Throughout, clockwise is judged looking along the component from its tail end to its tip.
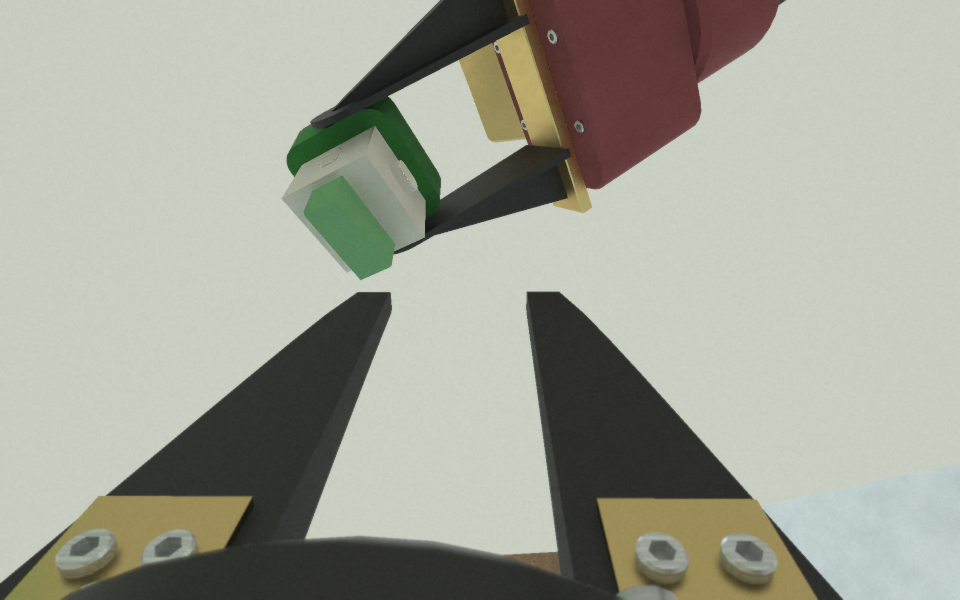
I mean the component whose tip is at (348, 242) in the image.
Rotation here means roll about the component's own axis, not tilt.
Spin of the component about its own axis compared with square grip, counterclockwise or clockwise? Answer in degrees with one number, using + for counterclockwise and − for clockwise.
-5

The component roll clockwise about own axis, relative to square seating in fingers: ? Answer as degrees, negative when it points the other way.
5
